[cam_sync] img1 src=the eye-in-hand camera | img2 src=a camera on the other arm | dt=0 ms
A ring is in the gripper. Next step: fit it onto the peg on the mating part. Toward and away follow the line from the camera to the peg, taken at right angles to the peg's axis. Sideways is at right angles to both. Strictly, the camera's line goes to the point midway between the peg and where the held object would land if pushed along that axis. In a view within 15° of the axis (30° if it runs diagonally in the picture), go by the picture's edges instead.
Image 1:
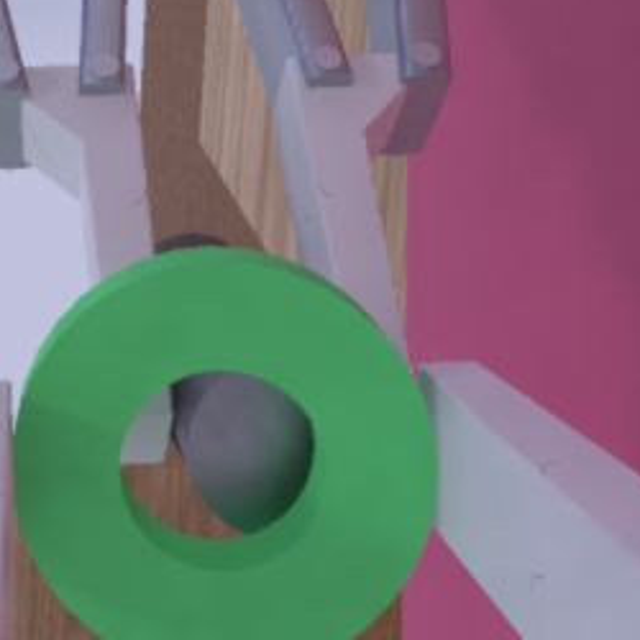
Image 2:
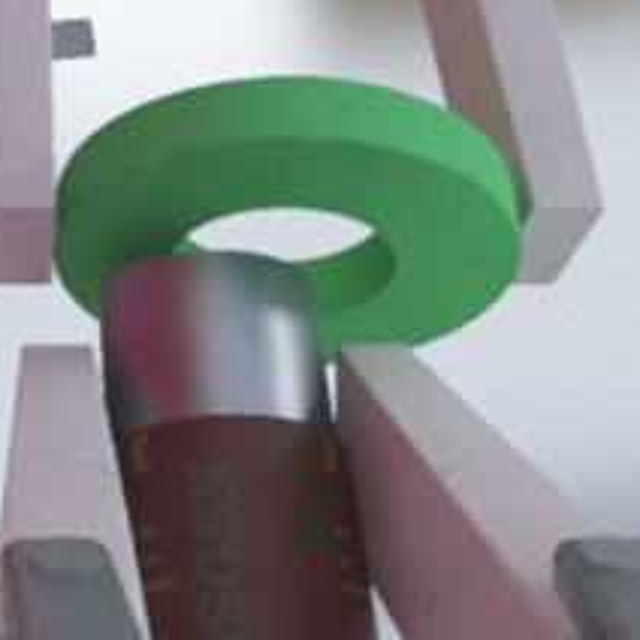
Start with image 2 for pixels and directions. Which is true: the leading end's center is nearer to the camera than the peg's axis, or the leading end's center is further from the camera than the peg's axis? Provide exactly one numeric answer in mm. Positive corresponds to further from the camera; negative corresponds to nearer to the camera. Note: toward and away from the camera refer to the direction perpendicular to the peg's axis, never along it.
0
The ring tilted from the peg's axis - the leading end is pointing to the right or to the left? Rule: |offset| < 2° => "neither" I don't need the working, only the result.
left
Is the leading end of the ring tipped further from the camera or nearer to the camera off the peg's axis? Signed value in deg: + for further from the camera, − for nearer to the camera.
-3.7
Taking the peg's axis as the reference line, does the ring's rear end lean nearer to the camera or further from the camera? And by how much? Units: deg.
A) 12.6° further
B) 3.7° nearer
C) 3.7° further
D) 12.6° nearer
C
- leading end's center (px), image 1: (216, 444)
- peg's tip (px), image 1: (279, 448)
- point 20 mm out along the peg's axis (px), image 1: (322, 521)
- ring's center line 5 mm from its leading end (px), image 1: (220, 463)
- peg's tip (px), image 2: (205, 297)
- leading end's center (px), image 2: (281, 267)
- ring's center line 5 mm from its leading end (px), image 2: (278, 224)
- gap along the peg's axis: 3 mm
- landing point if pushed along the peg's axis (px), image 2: (285, 290)
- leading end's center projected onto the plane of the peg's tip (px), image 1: (212, 436)
